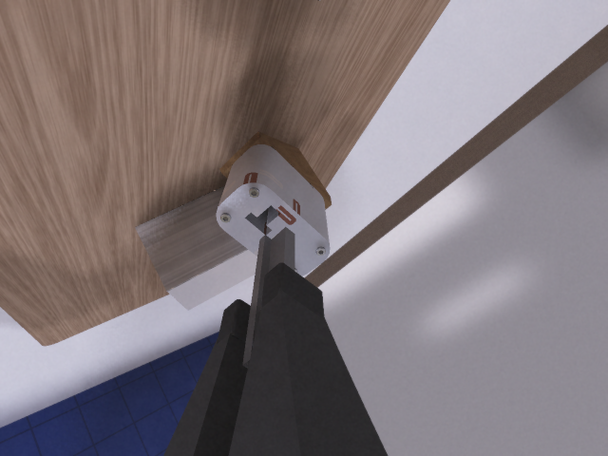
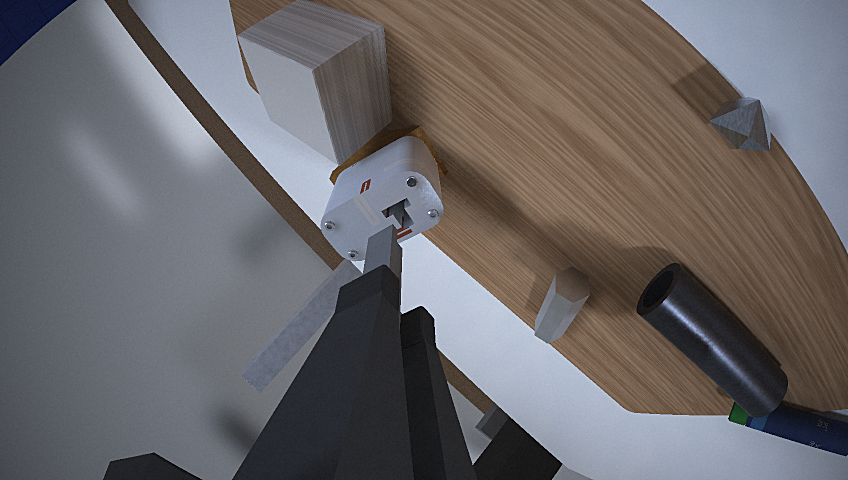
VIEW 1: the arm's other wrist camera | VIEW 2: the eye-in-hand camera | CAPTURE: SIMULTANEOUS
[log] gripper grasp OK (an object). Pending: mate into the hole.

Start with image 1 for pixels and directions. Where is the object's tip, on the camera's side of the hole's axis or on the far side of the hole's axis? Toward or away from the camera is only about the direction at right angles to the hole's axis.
far side
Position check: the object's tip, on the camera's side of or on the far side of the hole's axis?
far side
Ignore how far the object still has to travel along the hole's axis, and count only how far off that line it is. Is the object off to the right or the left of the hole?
It's off to the right.
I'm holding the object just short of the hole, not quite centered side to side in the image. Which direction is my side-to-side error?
Rightward.
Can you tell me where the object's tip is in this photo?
(280, 239)
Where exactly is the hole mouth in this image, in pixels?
(265, 218)
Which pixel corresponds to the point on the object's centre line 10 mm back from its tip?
(279, 254)
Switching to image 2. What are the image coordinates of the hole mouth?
(401, 215)
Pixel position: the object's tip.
(389, 241)
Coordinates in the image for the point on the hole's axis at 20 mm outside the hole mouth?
(400, 244)
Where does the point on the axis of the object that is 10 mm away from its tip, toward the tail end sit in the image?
(387, 256)
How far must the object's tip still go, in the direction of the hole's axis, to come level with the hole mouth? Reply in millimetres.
10.2 mm
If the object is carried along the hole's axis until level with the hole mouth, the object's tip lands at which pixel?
(390, 227)
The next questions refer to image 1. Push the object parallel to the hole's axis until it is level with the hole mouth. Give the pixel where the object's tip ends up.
(281, 225)
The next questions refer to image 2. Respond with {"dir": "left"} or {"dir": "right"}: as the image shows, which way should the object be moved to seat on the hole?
{"dir": "right"}
